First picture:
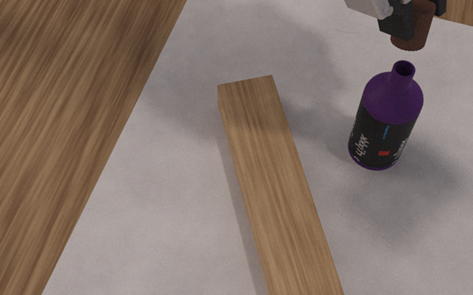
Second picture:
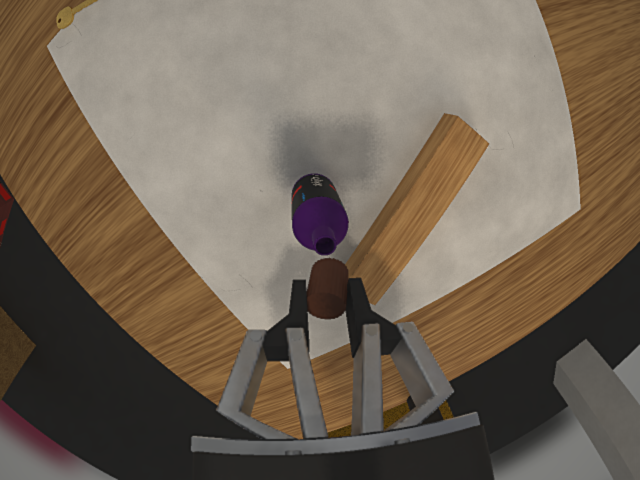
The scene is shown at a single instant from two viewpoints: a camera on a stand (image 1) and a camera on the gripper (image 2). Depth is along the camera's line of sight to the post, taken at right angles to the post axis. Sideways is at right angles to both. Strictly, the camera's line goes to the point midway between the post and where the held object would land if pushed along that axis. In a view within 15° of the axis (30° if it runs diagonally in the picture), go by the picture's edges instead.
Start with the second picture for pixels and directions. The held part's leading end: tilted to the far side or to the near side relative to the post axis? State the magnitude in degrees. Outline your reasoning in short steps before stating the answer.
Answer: Leading end at (329, 272)
20 mm back along its center line: (325, 303)
If it were straight, that would be at (335, 297)
The difference has a component of 4.7 px to the far side
At about 1.79 px/mm, that's 4.7 / 1.79 = 2.6 mm
Its tail end leans asin(2.6 / 20) = 7° that way, so its leading end points to the near side
Final answer: 7° to the near side

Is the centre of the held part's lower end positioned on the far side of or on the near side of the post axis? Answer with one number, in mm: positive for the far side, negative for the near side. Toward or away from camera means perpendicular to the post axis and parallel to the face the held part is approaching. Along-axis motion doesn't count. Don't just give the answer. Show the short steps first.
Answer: The second picture: leading end at (329, 272), post at (325, 245)
The first picture: leading end at (407, 41), post at (404, 68)
Let g be the gap along the axis, d the offset away from the second picture's camera, and s the offset to the right in the second picture
s ≈ -0.5 mm
In the second picture it looks 12.8 mm out along the axis: 0.48 g + 0.88 d = 12.8
In the first picture it looks 13.9 mm out along the axis: 0.64 g + 0.16 d - 0.75 s = 13.9
Solving: g = 20.3 mm, d = 3.5 mm
Final answer: 3.5

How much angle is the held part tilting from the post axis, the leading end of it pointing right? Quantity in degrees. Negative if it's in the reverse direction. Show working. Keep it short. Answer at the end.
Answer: Leading end at (329, 272)
20 mm back along its center line: (325, 303)
If it were straight, that would be at (335, 297)
The difference has a component of 11.0 px left
At about 2.32 px/mm, that's 11.0 / 2.32 = 4.7 mm
Its tail end leans asin(4.7 / 20) = 14° that way, so its leading end points right
Final answer: 14
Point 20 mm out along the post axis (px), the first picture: (413, 45)
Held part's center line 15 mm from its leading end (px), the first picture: (414, 16)
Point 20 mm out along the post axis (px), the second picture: (329, 265)
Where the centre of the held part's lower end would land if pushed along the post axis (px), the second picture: (325, 251)
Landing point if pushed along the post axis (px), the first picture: (398, 65)

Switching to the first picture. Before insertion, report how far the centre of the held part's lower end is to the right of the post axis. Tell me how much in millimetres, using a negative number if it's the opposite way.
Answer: -3.4

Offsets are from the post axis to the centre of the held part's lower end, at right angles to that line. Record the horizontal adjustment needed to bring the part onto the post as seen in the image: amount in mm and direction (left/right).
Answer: 3.4 mm right

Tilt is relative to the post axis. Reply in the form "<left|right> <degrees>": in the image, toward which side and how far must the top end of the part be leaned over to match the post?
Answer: right 4

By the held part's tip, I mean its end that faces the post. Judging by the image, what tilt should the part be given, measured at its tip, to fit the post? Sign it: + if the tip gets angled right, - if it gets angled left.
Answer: -4°
